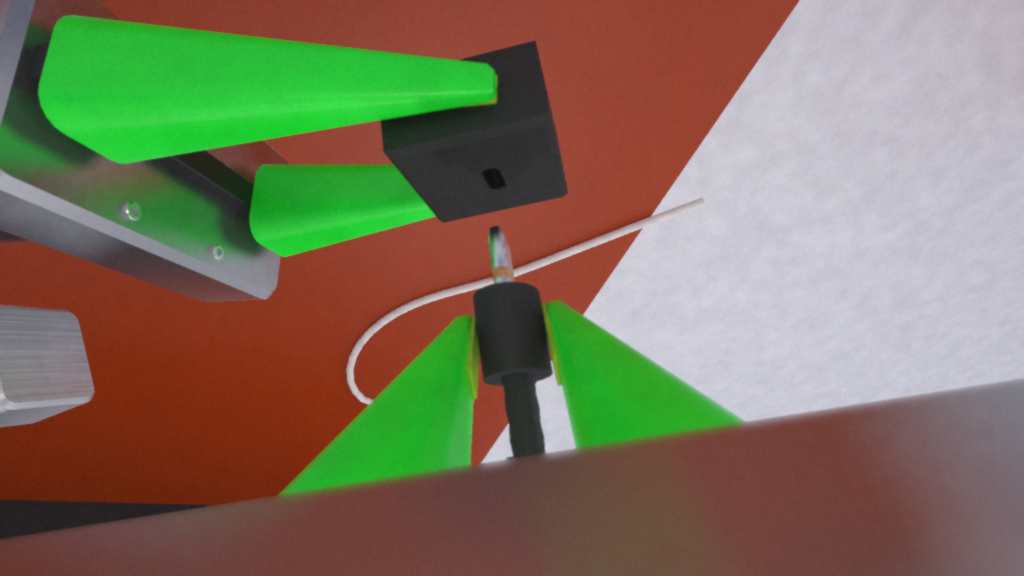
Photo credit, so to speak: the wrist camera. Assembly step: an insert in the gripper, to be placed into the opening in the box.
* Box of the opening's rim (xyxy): [482, 169, 505, 190]
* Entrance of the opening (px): x=494, y=180
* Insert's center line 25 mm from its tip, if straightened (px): x=510, y=321

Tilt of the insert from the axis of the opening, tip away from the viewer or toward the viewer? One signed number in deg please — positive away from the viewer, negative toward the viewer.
0.1
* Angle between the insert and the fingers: 54.5°
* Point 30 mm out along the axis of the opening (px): x=509, y=282
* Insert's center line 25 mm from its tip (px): x=510, y=321
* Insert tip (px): x=497, y=232

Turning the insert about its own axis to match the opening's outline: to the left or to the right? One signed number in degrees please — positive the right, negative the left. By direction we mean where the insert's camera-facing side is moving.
0.0

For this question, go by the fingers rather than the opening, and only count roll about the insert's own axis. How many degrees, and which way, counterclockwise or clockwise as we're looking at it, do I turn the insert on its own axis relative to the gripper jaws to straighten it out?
7.2 degrees clockwise

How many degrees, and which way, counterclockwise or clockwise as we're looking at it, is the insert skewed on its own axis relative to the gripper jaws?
7.2 degrees counterclockwise
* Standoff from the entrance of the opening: 14.8 mm
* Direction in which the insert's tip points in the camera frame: [-0.15, -0.94, 0.29]

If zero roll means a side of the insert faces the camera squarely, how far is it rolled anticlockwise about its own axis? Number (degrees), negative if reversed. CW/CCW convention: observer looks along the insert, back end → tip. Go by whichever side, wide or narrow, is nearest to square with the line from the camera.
9.3
